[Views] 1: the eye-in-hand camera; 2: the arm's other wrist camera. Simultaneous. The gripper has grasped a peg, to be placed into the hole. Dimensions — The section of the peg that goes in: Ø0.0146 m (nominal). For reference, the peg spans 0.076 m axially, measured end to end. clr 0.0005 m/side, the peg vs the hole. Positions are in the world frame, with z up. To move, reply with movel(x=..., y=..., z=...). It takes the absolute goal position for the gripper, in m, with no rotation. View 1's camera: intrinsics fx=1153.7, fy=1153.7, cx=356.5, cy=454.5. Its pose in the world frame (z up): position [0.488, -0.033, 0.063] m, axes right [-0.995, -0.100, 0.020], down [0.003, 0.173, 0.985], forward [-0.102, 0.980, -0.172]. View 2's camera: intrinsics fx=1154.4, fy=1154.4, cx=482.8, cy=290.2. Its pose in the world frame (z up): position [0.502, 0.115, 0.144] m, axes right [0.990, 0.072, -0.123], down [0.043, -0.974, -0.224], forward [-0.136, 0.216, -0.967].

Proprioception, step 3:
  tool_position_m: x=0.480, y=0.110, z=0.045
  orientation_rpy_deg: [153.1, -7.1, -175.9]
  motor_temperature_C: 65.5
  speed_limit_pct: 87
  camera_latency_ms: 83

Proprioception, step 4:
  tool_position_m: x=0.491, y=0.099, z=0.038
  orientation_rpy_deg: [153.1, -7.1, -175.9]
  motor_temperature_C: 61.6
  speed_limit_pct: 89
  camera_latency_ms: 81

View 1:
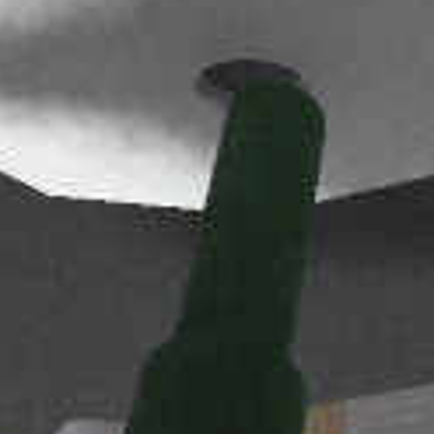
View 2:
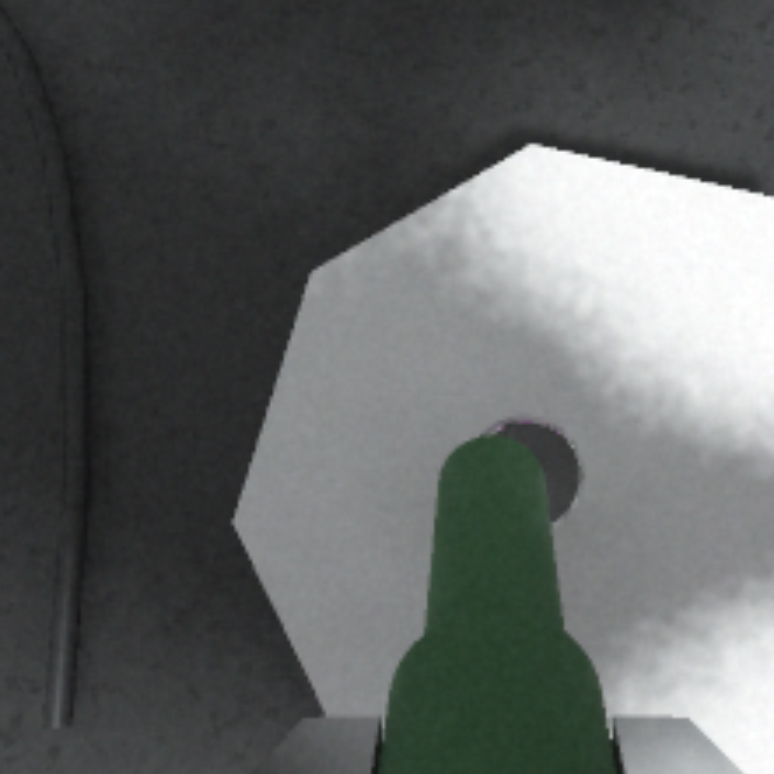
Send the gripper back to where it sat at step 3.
movel(x=0.480, y=0.110, z=0.045)
